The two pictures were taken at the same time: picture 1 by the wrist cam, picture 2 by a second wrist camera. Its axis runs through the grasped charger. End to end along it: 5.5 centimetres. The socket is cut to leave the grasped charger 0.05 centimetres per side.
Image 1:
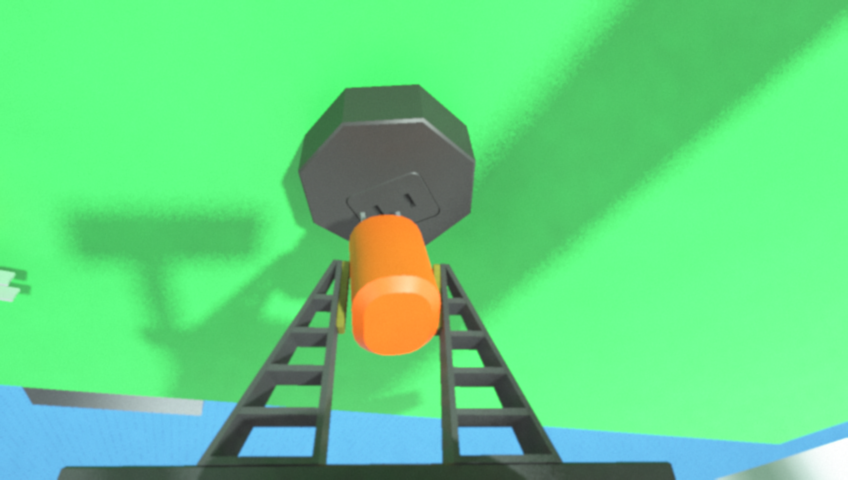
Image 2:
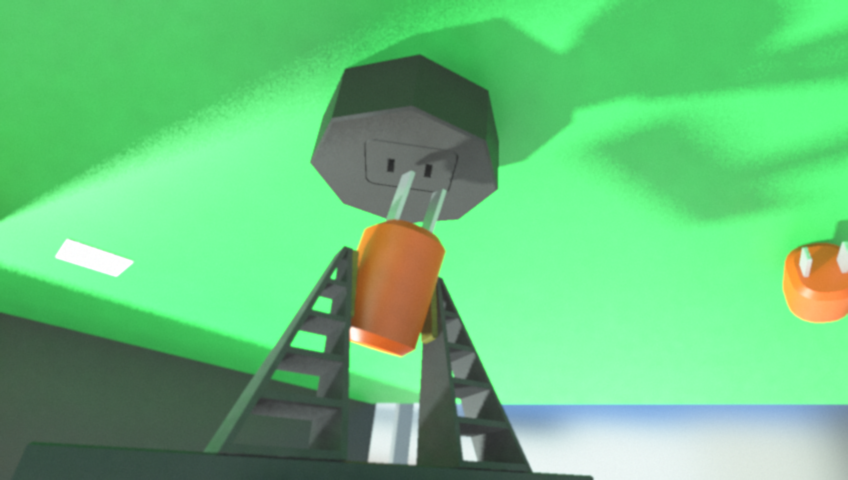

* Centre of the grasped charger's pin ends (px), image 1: (380, 219)
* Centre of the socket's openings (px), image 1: (393, 206)
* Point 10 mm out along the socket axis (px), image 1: (394, 225)
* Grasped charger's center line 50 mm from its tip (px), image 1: (395, 311)
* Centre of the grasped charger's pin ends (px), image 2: (424, 182)
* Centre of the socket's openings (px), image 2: (409, 168)
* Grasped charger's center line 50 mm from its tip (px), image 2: (374, 328)
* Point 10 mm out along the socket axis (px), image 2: (406, 193)
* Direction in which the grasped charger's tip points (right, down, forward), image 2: [0.30, -0.91, 0.29]
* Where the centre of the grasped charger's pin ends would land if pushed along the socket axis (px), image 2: (426, 171)
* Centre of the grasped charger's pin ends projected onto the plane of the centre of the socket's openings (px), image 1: (380, 210)
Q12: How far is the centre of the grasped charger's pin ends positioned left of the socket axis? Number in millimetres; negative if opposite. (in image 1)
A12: 5
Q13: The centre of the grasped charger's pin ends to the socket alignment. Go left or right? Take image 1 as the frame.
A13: Right
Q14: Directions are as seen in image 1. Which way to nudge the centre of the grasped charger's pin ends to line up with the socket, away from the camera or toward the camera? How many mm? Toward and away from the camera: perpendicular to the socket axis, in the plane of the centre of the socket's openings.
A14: Toward, 2 mm
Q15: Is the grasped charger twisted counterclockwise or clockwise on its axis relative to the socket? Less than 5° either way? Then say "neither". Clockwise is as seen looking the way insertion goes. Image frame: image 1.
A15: Clockwise
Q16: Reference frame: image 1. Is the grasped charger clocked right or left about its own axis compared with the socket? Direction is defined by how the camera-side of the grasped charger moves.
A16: Right
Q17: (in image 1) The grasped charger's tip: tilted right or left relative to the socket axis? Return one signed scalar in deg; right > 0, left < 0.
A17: -5
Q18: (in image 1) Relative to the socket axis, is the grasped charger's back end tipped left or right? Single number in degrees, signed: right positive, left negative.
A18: 5
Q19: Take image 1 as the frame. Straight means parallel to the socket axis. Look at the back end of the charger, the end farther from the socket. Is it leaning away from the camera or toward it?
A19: Toward it
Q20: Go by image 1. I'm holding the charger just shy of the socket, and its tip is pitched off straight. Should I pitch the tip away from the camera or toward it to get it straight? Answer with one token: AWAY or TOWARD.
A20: TOWARD
